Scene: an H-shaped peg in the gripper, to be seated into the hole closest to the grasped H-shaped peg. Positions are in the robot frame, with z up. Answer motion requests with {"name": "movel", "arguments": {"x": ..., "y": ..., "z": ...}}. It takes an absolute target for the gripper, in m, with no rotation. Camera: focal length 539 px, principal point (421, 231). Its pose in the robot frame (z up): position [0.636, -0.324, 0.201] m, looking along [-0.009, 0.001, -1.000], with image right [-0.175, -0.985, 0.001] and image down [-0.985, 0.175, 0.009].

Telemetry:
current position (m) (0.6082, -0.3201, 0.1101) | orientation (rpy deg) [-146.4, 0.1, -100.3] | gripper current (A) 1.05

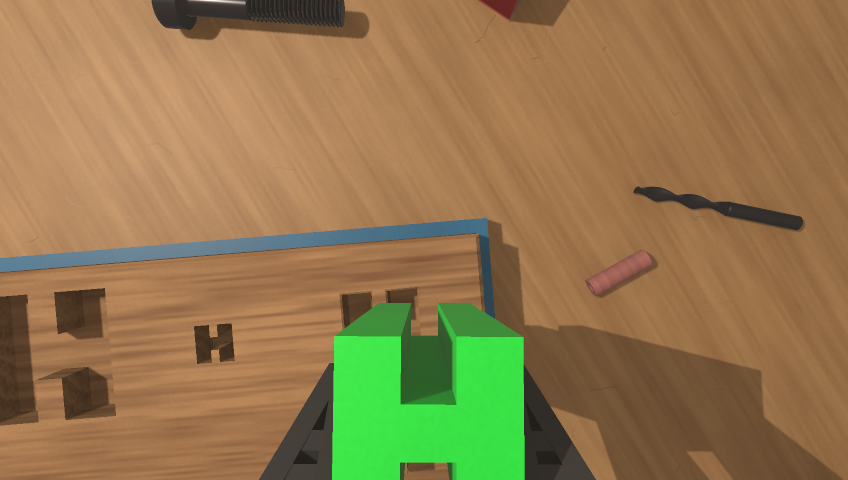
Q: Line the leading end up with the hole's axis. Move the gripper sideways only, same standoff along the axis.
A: {"name": "movel", "arguments": {"x": 0.6078, "y": -0.3064, "z": 0.1101}}
